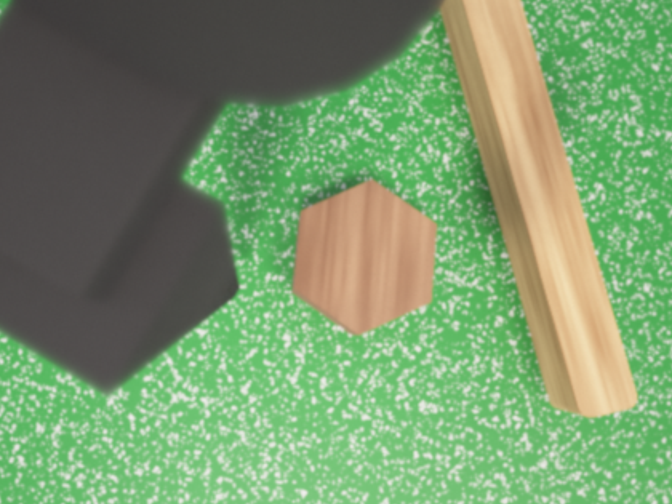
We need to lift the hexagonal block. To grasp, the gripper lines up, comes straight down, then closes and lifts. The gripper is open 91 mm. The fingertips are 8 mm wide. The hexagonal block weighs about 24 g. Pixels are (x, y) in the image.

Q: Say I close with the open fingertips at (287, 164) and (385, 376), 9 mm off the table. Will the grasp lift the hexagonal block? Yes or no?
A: Yes
